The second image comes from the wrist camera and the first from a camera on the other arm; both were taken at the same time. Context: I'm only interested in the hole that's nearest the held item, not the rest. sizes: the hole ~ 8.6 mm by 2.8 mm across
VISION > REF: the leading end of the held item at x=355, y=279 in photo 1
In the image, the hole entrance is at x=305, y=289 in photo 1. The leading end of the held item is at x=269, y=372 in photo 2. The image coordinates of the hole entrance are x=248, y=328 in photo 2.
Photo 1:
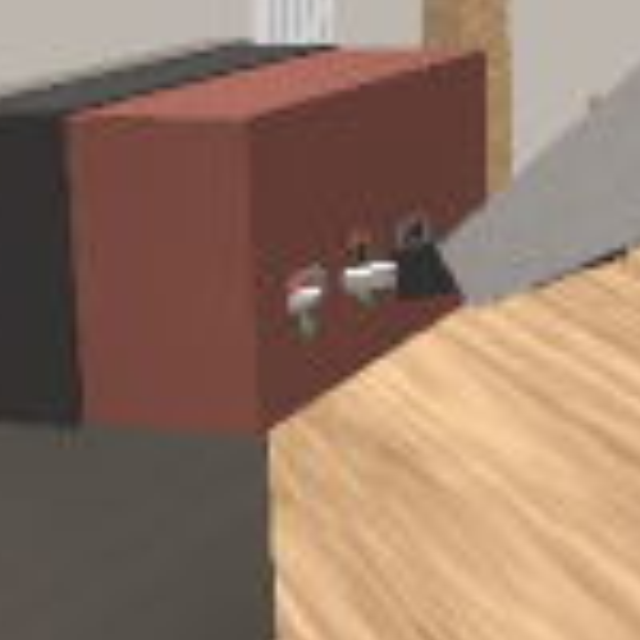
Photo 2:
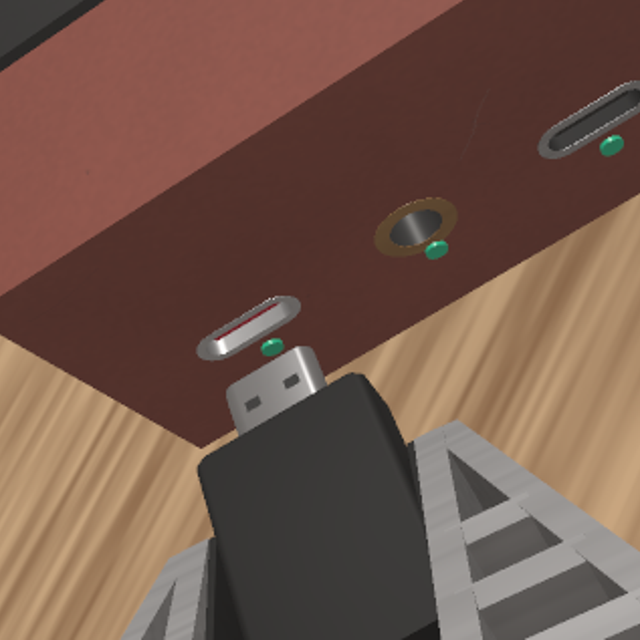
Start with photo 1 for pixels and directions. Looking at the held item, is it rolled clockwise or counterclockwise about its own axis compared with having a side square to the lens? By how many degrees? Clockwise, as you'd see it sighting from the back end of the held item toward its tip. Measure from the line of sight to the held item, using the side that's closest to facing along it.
Unclear from this view: probably between 19.0° clockwise and 22.0° counterclockwise. A closer look or another angle would help.

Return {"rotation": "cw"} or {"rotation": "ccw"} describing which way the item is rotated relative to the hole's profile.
{"rotation": "cw"}

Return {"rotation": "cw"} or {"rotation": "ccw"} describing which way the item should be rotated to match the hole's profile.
{"rotation": "ccw"}

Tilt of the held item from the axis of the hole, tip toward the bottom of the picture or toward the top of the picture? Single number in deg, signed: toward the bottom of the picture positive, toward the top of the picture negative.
12.8

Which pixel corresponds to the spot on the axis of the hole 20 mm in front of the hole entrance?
x=474, y=299

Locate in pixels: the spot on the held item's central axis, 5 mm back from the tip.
x=397, y=271

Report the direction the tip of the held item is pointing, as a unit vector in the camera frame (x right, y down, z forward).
[-0.94, 0.10, 0.34]

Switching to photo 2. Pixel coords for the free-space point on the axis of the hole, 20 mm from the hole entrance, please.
x=322, y=535

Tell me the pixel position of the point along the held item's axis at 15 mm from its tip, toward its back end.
x=319, y=511

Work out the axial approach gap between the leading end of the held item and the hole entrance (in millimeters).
6 mm

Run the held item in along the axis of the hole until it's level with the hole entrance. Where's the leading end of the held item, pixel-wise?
x=249, y=318

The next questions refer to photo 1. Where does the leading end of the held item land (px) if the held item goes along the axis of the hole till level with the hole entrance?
x=307, y=276

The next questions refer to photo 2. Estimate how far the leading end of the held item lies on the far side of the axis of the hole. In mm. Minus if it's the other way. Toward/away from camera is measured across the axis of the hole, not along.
-2

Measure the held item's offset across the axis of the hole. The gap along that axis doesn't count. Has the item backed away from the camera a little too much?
No
